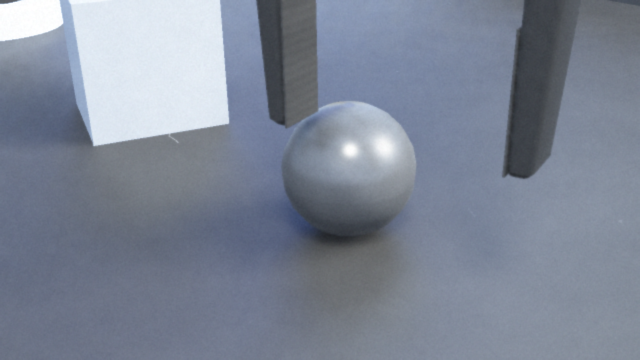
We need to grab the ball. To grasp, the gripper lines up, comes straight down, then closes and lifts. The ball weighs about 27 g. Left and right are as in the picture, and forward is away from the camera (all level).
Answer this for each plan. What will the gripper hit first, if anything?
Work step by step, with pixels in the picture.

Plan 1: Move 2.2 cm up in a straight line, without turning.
Path of the gripper's tip: (400, 140) to (402, 64)
Height above the table: 4.5 cm to 6.7 cm
Nothing is in the way.
Answer: Nothing
